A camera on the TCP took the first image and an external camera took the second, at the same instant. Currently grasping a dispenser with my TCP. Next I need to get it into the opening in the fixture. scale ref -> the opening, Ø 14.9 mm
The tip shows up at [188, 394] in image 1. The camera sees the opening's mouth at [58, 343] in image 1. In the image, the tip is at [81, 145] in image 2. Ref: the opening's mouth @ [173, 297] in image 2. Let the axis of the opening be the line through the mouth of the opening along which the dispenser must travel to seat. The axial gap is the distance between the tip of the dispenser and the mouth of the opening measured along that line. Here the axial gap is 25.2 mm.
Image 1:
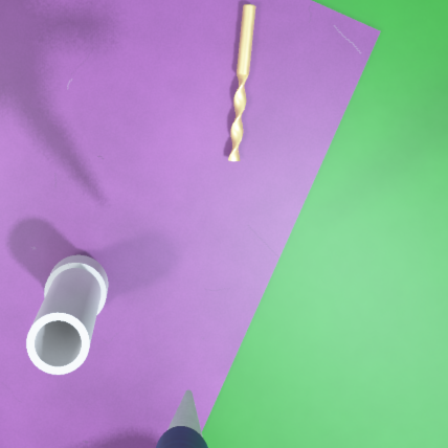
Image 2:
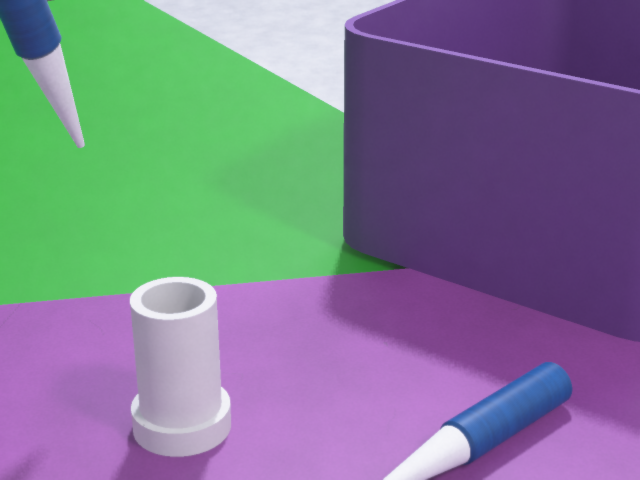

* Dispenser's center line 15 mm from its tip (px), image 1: [186, 422]
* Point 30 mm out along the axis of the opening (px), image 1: [30, 423]
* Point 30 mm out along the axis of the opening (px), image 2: [165, 177]
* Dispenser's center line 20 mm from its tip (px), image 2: [52, 78]
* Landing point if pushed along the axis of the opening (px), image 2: [90, 237]
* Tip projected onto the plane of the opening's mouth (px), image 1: [182, 332]
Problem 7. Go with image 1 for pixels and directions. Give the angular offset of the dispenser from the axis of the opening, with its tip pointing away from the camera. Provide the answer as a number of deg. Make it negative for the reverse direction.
17
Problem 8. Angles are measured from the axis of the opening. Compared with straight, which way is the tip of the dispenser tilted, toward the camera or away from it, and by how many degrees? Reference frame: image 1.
Away from the camera, 17°
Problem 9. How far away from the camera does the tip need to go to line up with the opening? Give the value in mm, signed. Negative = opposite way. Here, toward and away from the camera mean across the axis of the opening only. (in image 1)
7.9
